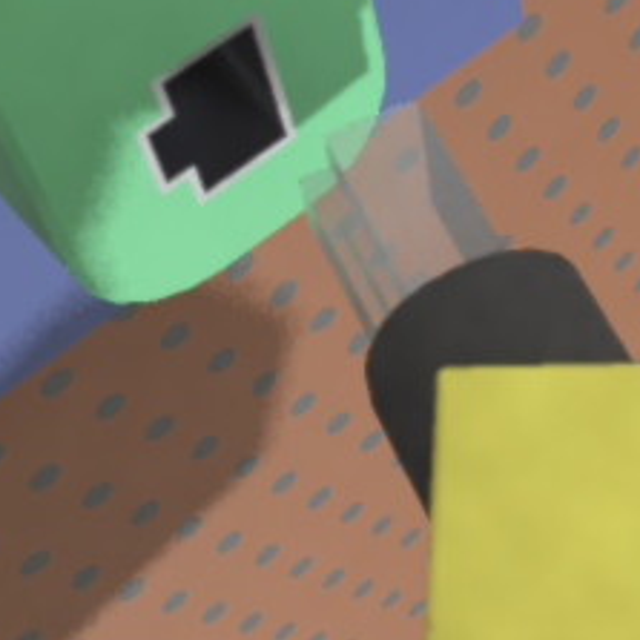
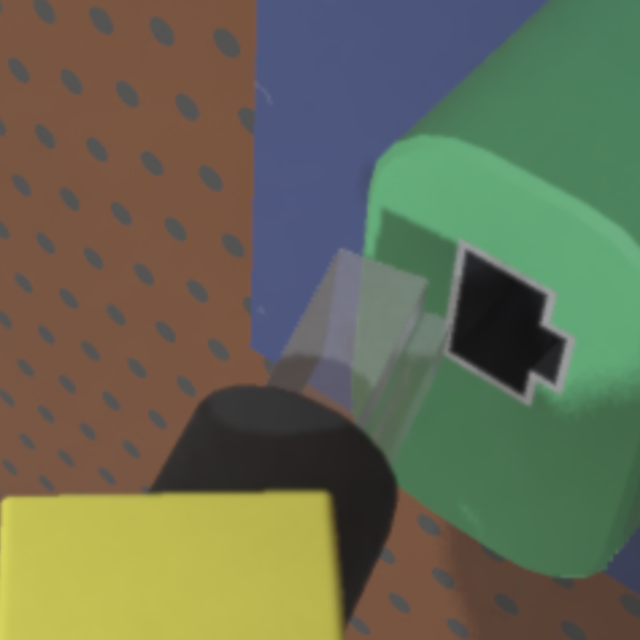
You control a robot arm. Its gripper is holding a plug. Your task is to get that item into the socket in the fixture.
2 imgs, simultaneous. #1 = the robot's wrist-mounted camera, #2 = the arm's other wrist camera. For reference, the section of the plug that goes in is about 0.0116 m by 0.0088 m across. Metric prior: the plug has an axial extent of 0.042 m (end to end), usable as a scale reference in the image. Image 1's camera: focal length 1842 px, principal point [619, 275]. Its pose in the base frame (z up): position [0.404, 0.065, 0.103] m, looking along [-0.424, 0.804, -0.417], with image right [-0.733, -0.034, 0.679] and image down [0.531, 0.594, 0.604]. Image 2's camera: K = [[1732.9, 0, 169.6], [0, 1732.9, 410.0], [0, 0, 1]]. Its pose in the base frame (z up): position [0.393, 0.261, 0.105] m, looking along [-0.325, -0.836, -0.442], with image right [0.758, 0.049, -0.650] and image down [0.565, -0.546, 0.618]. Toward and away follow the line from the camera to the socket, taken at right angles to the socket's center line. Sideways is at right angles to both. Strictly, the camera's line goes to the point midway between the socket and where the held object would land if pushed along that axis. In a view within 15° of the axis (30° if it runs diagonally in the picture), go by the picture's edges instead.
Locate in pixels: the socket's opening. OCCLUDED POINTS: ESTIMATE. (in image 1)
[227, 110]
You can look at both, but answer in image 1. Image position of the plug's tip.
[378, 168]
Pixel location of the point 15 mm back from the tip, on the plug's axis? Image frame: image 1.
[472, 337]
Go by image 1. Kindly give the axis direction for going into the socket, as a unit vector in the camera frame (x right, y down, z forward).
[-0.68, -0.60, 0.42]
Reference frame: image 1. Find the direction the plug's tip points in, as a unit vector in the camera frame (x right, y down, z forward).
[-0.46, -0.74, 0.49]
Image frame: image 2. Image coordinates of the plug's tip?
[375, 314]
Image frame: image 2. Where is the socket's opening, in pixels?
[496, 324]
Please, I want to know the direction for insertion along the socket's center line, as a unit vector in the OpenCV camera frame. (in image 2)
[0.65, -0.62, 0.44]
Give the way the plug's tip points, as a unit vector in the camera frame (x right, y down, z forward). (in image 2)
[0.42, -0.73, 0.54]
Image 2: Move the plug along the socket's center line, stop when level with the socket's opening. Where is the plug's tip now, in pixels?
[439, 250]
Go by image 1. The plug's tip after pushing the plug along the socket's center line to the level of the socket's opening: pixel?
[306, 102]
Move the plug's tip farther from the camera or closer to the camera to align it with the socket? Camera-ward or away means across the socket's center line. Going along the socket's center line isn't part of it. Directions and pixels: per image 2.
Farther
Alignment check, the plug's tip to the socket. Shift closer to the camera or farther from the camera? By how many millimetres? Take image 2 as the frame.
Farther, 1.7 mm
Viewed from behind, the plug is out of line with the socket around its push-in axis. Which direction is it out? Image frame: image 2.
Clockwise
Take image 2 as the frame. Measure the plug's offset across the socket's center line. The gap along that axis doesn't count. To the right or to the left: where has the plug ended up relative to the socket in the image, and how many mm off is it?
To the left, 6.8 mm
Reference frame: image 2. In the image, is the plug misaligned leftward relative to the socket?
Yes
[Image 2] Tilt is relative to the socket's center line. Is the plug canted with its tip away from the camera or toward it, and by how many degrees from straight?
Tip away from the camera, 6°
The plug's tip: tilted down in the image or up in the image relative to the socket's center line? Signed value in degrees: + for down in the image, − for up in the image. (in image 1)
-15
